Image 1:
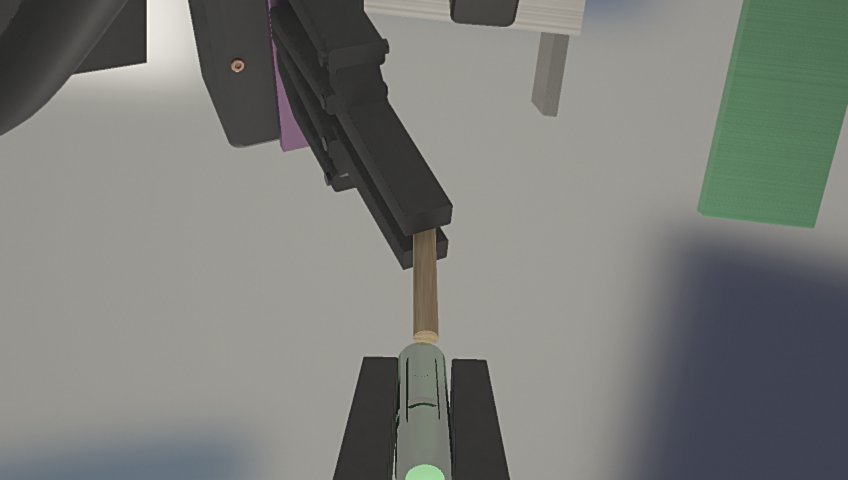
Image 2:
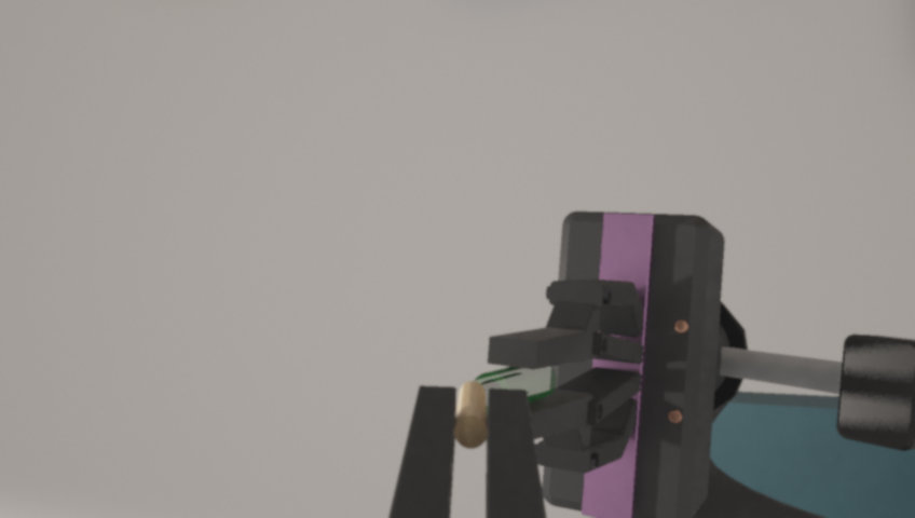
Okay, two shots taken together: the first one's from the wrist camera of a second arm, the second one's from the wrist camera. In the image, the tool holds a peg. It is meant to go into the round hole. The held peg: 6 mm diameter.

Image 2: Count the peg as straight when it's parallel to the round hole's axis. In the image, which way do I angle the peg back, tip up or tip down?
Tip down
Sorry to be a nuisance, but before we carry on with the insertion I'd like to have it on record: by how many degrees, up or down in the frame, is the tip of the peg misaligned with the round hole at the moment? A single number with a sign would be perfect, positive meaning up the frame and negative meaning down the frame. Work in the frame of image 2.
+8.8°
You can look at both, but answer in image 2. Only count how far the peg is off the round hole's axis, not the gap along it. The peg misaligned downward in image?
No
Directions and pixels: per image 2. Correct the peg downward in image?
Yes
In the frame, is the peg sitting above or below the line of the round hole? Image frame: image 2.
Above
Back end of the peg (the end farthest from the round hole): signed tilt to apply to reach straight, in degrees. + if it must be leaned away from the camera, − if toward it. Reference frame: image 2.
22.1°
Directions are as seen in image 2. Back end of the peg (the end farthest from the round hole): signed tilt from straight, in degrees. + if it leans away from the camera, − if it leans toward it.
-22.1°
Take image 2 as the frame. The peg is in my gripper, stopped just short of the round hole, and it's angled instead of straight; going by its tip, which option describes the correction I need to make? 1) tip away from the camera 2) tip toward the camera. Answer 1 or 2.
2
